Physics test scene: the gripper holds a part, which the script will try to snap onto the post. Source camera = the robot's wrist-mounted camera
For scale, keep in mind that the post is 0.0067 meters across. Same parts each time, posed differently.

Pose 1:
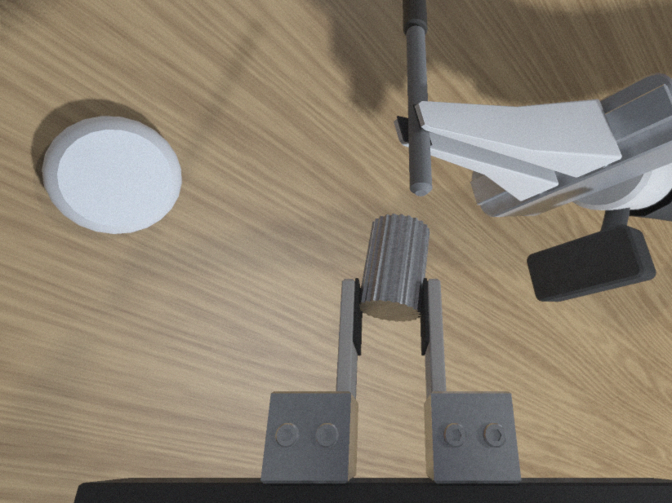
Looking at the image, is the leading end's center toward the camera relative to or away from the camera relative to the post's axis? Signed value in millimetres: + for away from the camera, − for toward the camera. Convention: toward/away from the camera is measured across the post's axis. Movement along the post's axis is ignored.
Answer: -3.2
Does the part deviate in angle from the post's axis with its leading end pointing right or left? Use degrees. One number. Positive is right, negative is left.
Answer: 7
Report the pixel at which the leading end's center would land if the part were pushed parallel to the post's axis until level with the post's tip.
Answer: x=400, y=187

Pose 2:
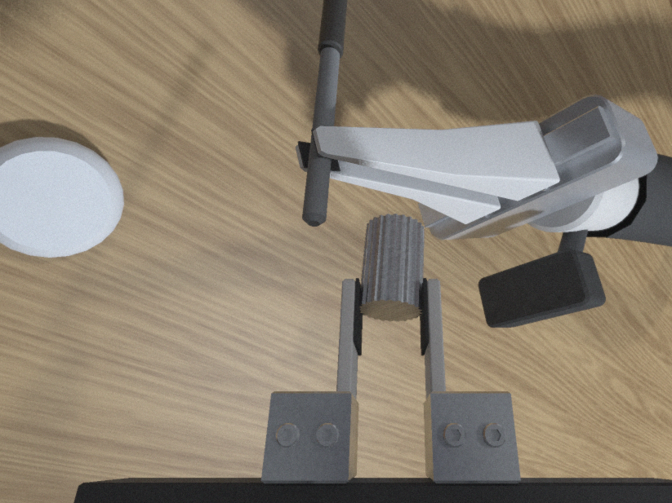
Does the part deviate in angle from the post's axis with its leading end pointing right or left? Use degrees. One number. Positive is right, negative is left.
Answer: 3
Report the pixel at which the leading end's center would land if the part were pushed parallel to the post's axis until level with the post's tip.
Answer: x=395, y=223

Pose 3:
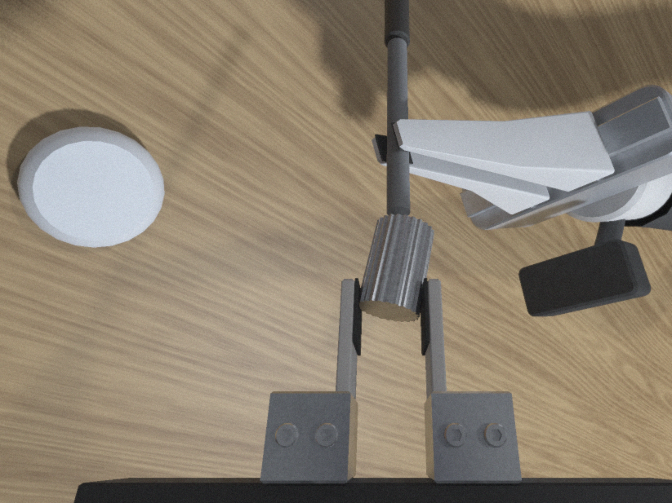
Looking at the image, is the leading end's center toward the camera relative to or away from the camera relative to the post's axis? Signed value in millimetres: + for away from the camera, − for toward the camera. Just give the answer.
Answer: -0.5
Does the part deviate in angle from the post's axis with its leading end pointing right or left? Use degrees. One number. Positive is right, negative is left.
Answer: 11
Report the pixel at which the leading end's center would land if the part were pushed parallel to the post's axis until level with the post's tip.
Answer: x=405, y=216

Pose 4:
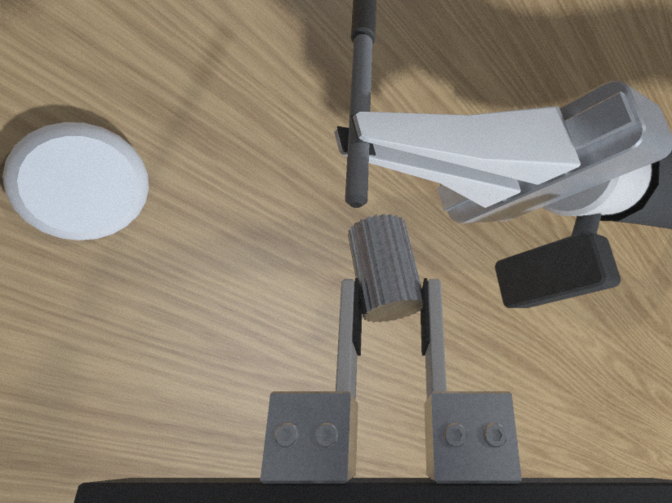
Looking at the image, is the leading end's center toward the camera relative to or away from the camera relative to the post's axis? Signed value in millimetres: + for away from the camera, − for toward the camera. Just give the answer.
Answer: -4.2
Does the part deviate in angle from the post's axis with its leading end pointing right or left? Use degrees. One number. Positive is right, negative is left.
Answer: -12
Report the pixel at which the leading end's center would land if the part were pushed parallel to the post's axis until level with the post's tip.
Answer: x=377, y=198

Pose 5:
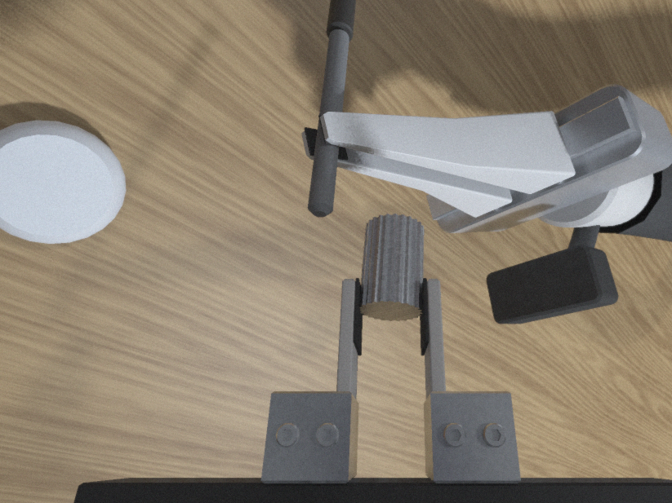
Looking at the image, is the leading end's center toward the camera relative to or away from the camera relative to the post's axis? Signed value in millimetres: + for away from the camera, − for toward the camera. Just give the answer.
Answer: 4.1
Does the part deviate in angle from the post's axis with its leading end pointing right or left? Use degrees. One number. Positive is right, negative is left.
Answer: 2
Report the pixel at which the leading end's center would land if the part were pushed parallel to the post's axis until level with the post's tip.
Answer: x=394, y=226
